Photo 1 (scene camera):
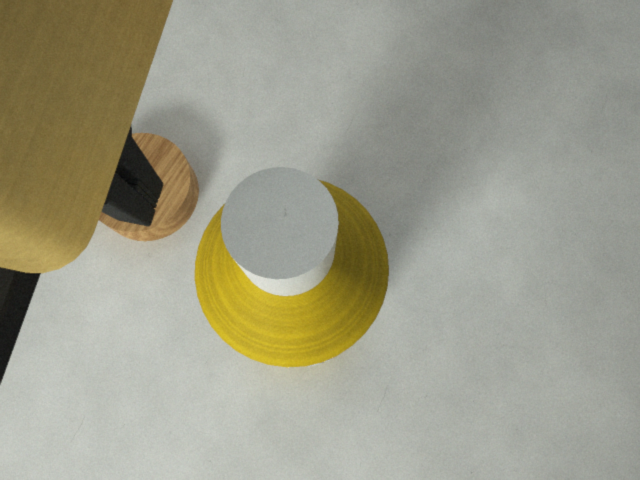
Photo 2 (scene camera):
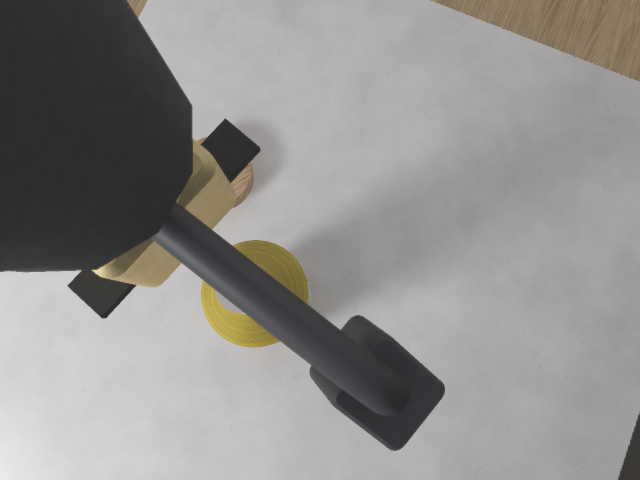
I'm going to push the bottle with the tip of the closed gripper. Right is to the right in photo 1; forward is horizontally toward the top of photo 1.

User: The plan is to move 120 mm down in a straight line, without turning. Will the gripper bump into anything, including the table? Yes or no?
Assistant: Yes
